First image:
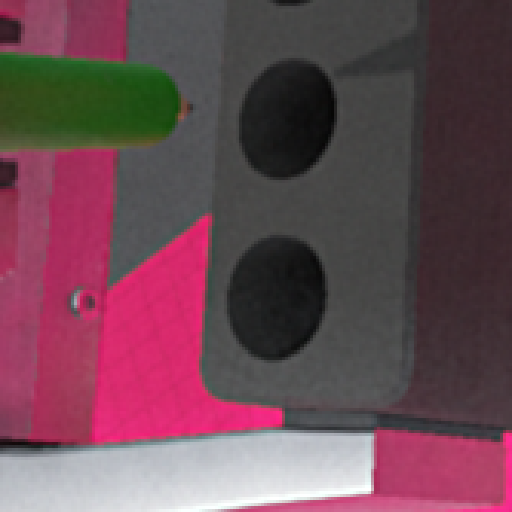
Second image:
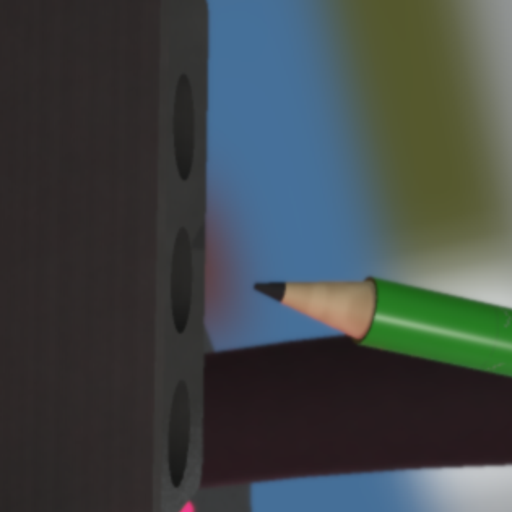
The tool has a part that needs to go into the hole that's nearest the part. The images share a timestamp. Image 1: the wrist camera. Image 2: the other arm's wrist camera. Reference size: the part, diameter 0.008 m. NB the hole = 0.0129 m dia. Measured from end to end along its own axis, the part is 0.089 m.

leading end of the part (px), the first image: [189, 107]
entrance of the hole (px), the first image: [286, 118]
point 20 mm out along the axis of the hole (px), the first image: [157, 78]
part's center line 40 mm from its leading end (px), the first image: [21, 102]
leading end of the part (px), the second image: [254, 286]
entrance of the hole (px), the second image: [182, 280]
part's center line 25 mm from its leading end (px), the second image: [454, 329]
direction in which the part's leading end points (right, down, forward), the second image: [-0.96, -0.22, -0.20]
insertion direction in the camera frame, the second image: [-0.99, -0.01, 0.17]
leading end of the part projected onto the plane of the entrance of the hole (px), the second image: [173, 284]
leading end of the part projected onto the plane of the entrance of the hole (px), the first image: [248, 124]
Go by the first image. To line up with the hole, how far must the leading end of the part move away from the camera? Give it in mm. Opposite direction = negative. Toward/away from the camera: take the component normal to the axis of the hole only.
-4.7
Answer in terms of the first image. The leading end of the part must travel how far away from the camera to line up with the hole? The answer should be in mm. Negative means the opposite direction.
-4.7
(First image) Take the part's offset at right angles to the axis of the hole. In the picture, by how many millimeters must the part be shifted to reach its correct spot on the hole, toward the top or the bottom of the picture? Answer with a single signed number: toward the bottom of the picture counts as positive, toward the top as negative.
-1.8 mm
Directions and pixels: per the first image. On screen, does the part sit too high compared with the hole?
No
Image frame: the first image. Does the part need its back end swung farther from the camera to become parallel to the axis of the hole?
yes
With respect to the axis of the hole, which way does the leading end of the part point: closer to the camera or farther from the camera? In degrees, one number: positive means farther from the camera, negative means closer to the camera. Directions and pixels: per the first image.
23.6
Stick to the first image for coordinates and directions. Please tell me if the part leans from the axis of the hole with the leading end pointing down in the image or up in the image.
up
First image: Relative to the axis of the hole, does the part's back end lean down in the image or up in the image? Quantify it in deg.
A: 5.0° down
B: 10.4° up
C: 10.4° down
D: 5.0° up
A
